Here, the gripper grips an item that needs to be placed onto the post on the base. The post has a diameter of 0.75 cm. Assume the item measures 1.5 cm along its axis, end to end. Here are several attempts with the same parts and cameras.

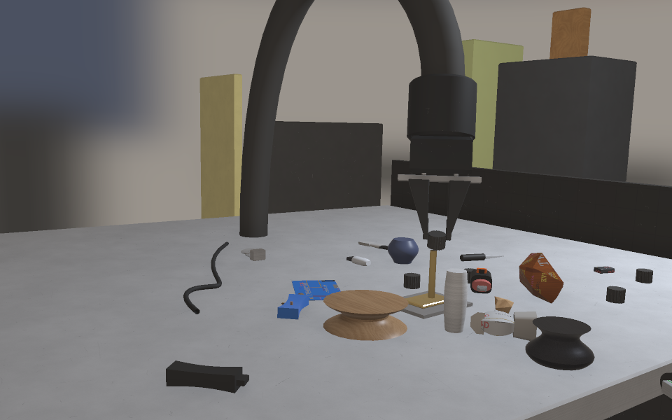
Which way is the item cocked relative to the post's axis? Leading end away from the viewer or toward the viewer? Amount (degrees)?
Away, 12°
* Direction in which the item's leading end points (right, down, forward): [-0.03, 0.93, 0.36]

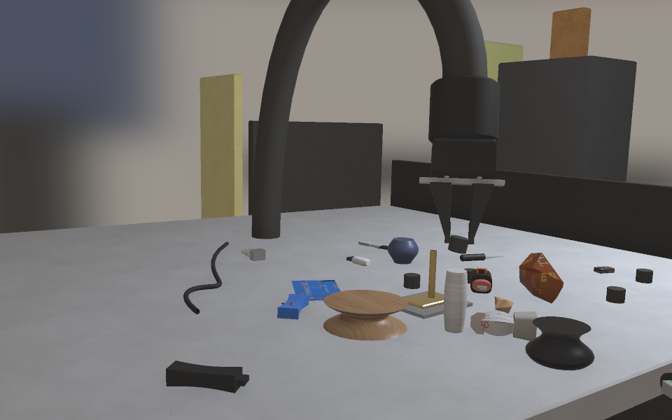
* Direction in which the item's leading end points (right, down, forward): [-0.20, 0.97, 0.16]

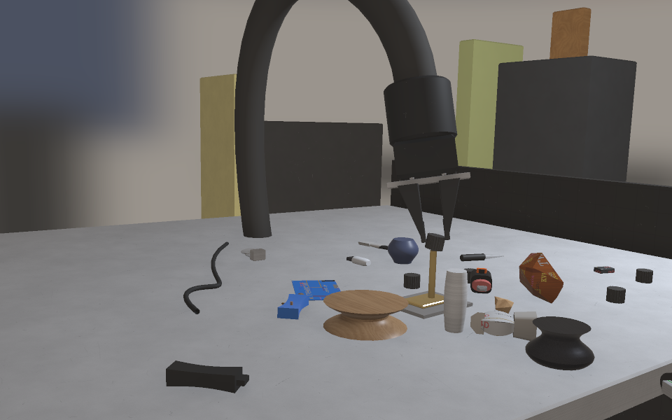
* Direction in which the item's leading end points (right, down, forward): [-0.19, 0.97, 0.16]

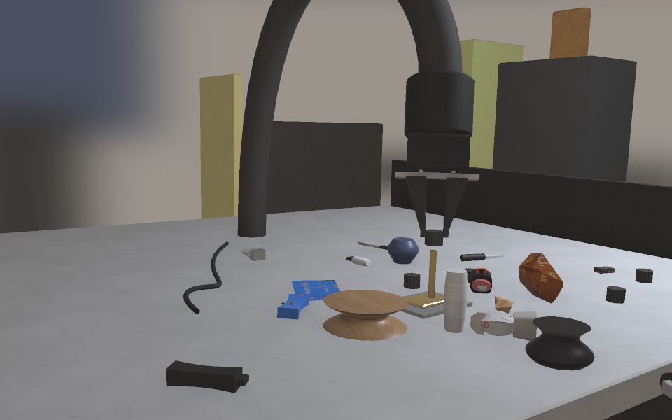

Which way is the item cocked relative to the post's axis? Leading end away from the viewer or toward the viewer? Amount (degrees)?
0°
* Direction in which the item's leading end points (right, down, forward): [-0.02, 0.99, 0.15]

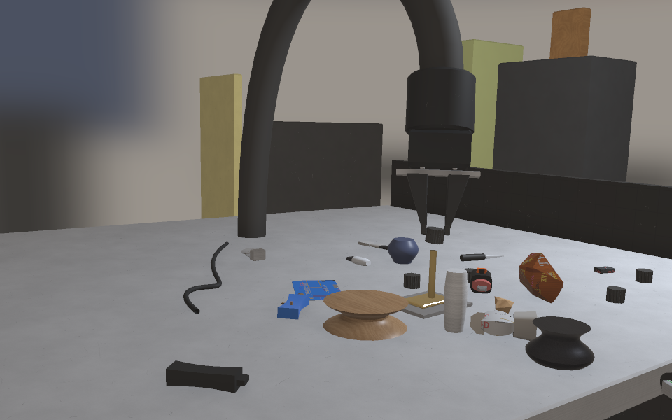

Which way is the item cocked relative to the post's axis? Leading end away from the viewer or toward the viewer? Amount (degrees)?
Away, 1°
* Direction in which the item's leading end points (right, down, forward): [-0.11, 0.98, 0.18]
